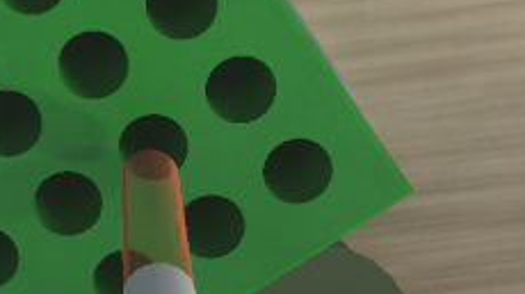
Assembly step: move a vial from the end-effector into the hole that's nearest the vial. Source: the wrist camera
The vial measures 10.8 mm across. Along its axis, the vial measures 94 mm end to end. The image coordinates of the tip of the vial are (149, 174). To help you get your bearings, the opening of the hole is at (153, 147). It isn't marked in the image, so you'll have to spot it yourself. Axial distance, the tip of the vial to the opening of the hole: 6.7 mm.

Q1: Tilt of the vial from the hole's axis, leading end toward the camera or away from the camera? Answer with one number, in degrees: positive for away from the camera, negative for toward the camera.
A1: -3

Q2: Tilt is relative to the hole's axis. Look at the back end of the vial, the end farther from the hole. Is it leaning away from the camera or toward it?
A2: Away

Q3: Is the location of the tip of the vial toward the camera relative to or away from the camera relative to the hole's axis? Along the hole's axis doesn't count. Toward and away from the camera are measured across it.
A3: away

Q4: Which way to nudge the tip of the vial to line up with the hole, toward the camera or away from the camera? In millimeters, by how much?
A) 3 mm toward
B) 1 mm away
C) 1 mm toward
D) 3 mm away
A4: A
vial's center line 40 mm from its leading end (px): (157, 274)
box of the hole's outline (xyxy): [118, 114, 188, 180]
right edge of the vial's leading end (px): (174, 170)
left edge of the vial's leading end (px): (123, 178)
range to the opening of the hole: 24.0 cm
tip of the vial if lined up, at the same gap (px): (155, 159)
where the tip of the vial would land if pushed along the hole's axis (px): (147, 162)
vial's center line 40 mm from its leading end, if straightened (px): (163, 261)
